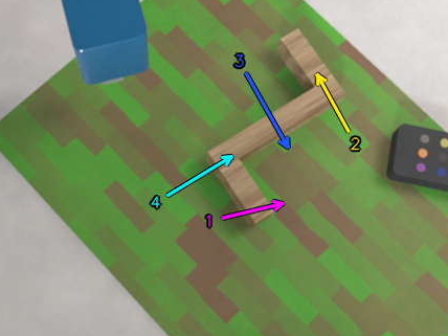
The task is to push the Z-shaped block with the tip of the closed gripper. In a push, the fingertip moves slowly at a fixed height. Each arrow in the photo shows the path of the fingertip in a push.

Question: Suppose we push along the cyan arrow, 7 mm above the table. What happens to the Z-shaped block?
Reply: It slides along with almost no turn.
